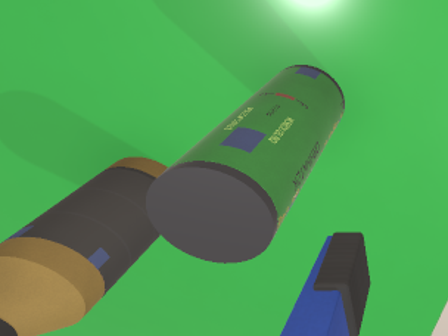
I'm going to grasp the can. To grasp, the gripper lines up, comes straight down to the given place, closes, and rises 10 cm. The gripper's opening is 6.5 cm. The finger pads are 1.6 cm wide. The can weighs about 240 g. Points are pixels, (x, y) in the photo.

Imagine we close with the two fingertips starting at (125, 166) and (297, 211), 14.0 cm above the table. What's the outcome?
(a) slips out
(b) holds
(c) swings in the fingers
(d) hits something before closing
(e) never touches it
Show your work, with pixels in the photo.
Way in: clear.
Between the pads: nothing. They close 0.6 cm short of it.
Answer: e
